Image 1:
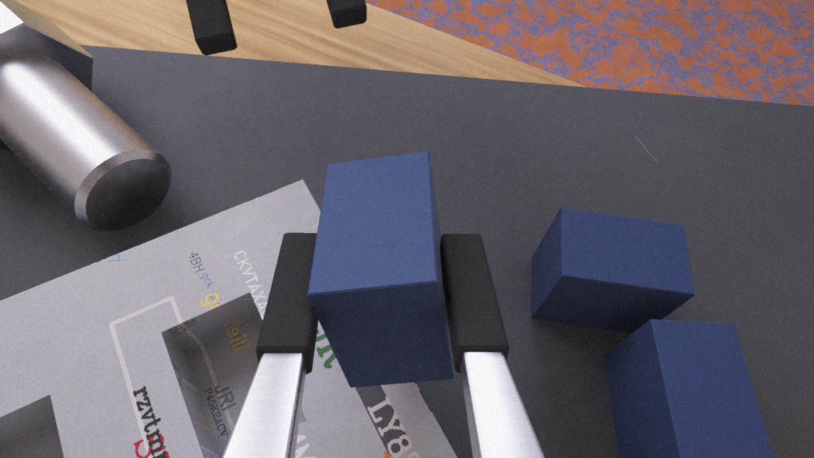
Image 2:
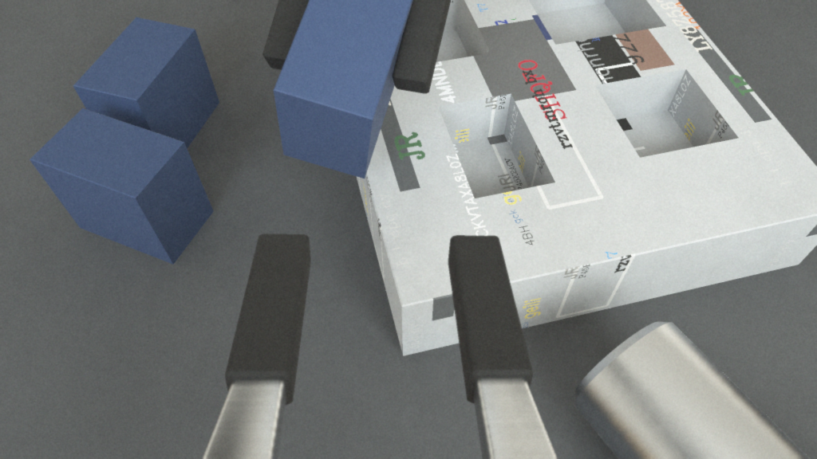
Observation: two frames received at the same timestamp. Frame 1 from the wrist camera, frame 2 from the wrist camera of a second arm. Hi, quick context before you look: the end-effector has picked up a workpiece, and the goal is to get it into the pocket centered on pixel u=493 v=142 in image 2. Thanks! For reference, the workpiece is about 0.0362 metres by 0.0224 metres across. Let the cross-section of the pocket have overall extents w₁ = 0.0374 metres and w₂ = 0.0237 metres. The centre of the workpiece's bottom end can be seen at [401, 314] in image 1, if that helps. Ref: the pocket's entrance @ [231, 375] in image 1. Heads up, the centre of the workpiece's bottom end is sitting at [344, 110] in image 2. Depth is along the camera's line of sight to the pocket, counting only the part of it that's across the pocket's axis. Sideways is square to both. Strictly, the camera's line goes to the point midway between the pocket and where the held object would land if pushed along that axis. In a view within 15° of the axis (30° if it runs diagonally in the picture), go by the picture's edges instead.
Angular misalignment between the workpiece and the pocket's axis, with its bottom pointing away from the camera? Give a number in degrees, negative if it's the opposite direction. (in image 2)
17
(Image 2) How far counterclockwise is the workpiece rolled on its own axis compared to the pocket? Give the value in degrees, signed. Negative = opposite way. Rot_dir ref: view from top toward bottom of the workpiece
-28
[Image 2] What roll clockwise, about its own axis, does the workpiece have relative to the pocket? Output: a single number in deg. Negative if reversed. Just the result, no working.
28
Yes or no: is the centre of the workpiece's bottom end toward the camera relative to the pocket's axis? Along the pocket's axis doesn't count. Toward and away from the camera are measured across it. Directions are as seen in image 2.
Yes
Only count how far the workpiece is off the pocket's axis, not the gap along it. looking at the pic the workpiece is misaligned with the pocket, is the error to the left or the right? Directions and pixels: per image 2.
to the left
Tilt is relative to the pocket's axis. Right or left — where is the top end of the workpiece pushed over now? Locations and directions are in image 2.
It is pushed over to the right.
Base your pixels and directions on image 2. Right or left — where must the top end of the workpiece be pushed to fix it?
It must be pushed to the left.
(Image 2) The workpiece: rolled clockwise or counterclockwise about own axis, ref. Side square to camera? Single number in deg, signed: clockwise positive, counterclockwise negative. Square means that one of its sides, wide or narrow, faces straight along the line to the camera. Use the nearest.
15
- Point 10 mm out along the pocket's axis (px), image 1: [220, 363]
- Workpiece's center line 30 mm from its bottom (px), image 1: [378, 226]
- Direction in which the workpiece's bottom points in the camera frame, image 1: [0.15, 0.69, 0.70]
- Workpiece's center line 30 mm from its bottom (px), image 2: [347, 46]
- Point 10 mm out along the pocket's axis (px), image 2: [497, 117]
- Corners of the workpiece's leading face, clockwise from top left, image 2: [324, 46], [400, 68], [364, 179], [283, 155]
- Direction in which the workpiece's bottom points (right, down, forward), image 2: [-0.12, 0.32, 0.94]
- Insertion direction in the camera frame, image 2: [0.01, 0.58, 0.81]
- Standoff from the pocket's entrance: 13 mm
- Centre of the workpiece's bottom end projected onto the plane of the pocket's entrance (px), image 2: [348, 143]
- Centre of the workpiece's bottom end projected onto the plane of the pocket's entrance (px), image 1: [399, 332]
